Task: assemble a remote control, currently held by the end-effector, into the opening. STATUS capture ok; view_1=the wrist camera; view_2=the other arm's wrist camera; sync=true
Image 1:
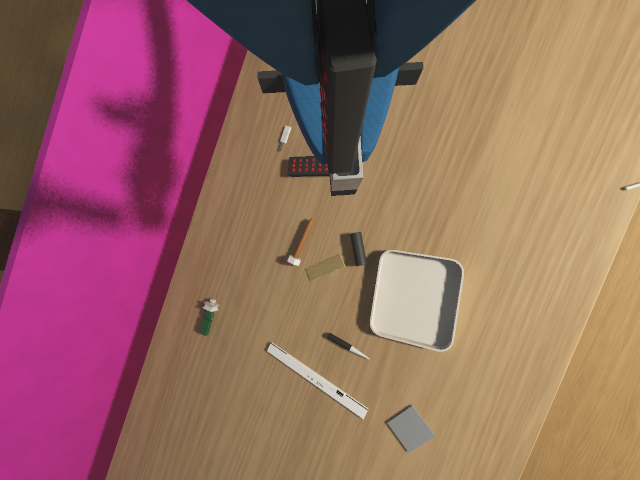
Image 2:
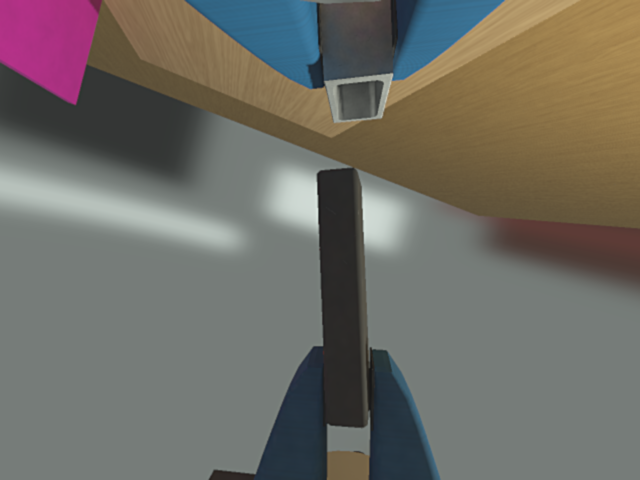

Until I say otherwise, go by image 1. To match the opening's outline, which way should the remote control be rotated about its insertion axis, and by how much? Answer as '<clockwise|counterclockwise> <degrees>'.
clockwise 4
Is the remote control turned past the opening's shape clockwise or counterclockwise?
counterclockwise
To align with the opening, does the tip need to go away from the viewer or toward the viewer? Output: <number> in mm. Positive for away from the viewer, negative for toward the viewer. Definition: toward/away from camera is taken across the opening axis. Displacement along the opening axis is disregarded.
8.0
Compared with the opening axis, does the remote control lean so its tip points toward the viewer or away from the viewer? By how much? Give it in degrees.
5 degrees toward
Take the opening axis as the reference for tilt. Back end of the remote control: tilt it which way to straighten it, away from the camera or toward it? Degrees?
Toward the camera, 5°
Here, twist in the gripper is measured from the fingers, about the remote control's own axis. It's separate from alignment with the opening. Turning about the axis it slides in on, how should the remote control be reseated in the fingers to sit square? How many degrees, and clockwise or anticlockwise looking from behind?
4 degrees clockwise
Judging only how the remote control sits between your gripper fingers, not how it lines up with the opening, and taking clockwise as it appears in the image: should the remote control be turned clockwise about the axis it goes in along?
Yes
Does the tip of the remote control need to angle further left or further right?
Further left
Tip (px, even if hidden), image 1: (337, 147)
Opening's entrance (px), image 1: (346, 150)
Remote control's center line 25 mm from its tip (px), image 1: (338, 125)
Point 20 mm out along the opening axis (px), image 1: (348, 139)
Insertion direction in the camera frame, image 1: [0.01, 0.04, 1.00]
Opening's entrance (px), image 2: (357, 103)
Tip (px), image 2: (341, 178)
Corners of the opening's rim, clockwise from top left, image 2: (332, 85), (384, 79), (376, 117), (338, 121)
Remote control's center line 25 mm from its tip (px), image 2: (343, 241)
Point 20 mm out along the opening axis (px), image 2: (360, 158)
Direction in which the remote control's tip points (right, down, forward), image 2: [-0.04, -1.00, 0.03]
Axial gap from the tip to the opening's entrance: 25.7 mm
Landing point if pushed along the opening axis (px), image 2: (337, 111)
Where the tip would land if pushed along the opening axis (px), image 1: (335, 160)
